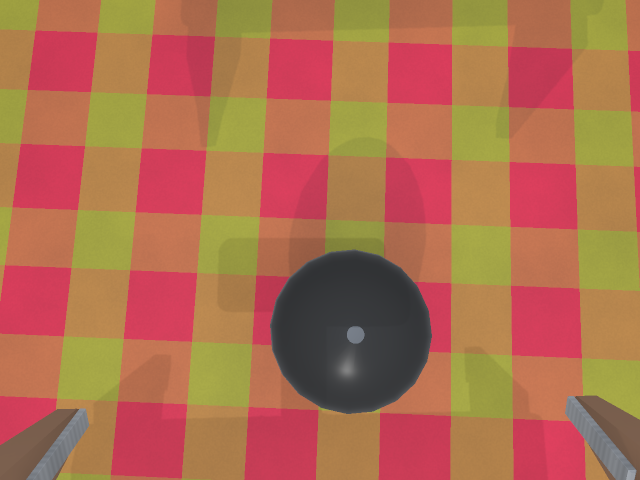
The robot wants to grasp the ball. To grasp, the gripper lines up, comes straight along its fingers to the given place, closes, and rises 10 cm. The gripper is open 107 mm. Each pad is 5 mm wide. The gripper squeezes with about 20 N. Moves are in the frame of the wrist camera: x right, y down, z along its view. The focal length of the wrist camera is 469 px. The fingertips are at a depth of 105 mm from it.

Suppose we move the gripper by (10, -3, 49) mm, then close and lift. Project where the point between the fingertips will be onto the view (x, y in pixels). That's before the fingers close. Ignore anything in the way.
(354, 347)

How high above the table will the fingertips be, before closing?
23 mm

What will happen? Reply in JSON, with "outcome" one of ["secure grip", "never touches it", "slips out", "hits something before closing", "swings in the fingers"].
{"outcome": "secure grip"}

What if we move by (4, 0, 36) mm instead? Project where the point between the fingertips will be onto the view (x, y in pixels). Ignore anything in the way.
(338, 367)

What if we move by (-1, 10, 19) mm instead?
(323, 423)
